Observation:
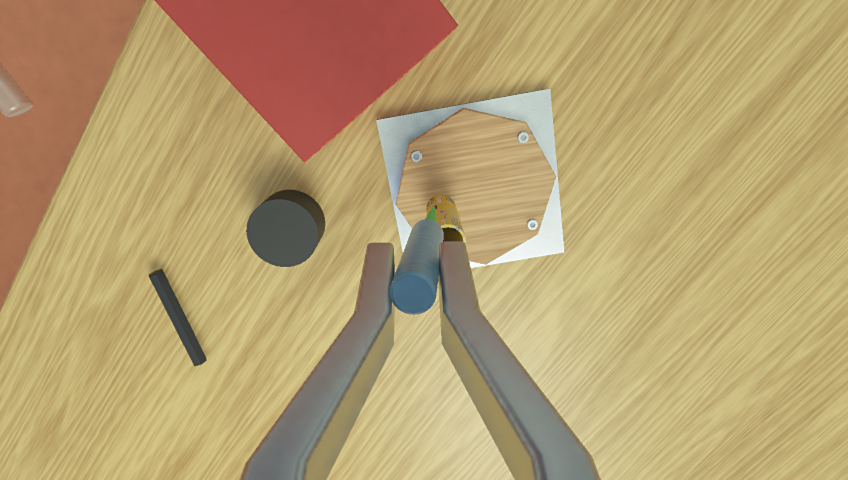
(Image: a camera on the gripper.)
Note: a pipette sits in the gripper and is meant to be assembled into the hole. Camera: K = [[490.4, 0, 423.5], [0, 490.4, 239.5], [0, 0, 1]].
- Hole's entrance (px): [447, 242]
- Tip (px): [433, 208]
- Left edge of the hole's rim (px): [432, 244]
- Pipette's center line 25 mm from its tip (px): [430, 220]
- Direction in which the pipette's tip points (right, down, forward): [0.07, -0.28, 0.96]
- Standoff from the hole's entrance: 3.6 mm
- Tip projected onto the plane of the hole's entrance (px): [433, 206]
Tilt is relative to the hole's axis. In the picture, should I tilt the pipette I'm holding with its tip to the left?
Yes
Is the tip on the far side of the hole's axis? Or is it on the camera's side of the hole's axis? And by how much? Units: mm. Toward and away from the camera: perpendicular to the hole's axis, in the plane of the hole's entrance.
19.2 mm to the camera's side
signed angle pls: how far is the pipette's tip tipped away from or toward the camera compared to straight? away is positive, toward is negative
+4°
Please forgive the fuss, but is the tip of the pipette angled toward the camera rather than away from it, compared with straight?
No
